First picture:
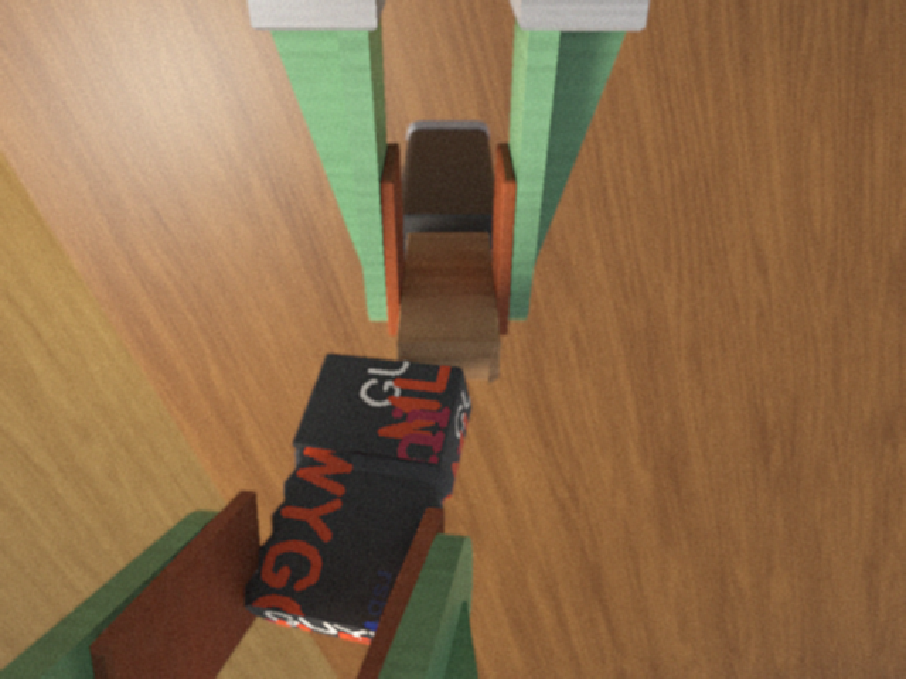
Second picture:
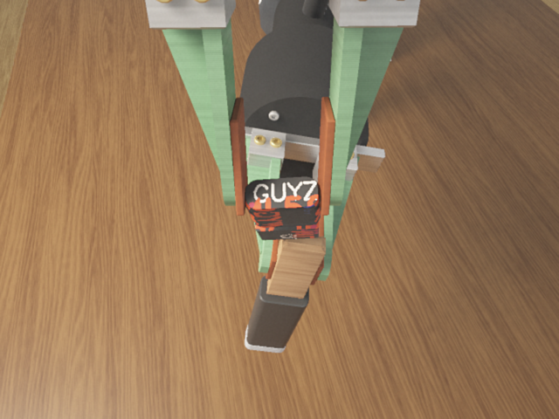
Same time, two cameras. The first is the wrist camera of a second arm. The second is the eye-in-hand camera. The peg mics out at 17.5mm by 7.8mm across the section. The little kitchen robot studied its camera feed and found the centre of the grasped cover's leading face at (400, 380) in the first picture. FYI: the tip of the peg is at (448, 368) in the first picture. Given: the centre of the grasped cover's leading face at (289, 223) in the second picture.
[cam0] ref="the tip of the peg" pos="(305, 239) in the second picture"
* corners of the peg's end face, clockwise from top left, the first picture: (398, 352), (498, 352), (496, 384), (400, 384)
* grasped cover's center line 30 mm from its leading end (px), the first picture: (343, 569)
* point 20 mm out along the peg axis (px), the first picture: (448, 452)
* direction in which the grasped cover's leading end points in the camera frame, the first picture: [0.22, -0.81, 0.55]
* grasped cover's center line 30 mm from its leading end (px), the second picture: (283, 200)
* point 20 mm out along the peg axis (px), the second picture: (317, 210)
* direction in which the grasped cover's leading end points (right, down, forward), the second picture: [0.09, 0.28, 0.96]
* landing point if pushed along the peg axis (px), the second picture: (286, 232)
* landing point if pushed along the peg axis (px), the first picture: (402, 357)
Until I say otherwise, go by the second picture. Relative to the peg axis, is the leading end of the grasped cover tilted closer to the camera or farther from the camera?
farther
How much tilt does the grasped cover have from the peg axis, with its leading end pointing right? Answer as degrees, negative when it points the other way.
7
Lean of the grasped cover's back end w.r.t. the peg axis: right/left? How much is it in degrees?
left, 7 degrees
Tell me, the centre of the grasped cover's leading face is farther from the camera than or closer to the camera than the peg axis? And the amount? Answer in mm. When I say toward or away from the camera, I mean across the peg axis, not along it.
farther, 0.3 mm
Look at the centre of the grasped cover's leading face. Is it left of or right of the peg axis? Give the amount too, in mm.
left, 7.9 mm
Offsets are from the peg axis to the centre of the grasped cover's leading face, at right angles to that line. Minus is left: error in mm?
-7.9 mm
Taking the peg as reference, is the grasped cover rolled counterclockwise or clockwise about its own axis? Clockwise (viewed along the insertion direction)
counterclockwise
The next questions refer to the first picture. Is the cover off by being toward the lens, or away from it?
Toward the lens, 1.9 mm.
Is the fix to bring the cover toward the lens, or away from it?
Away from the lens, 1.9 mm.
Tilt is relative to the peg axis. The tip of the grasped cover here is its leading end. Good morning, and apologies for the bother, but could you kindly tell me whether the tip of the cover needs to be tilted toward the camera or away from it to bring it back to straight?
Away
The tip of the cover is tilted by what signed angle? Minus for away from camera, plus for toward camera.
+22°
